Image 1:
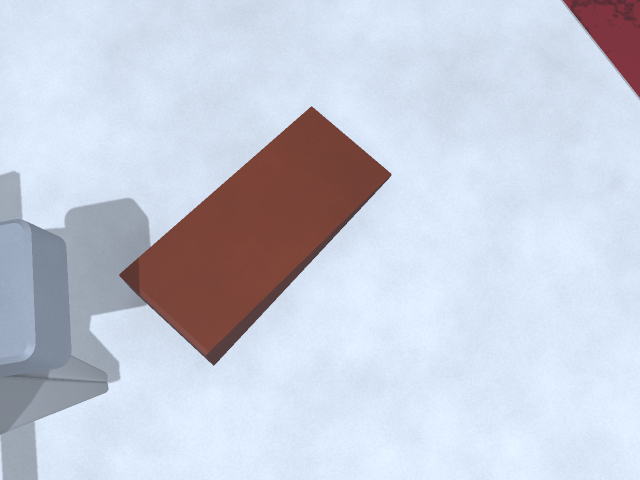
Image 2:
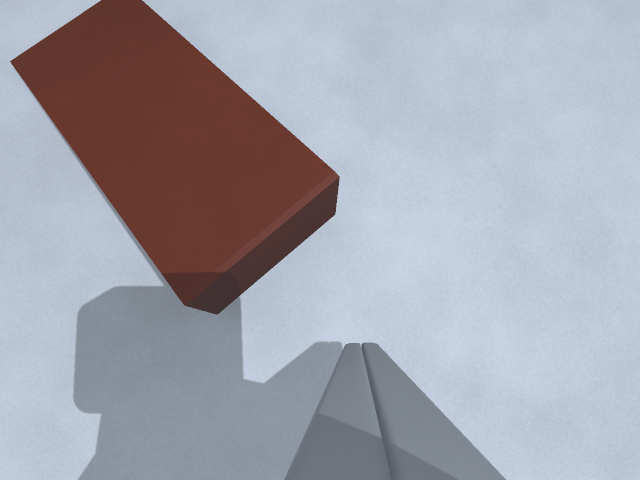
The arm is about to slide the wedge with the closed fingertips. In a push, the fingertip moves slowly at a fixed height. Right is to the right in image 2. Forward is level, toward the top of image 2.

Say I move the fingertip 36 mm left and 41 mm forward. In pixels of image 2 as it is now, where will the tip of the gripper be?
[222, 194]

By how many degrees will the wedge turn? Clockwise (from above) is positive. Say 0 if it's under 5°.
0

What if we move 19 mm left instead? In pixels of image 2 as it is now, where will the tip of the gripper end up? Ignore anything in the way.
[284, 349]

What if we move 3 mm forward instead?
[360, 336]

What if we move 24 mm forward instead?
[358, 255]

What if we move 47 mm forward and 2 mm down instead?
[356, 174]

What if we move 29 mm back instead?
[362, 478]

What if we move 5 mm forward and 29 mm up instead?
[374, 323]

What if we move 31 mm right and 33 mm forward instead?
[474, 221]
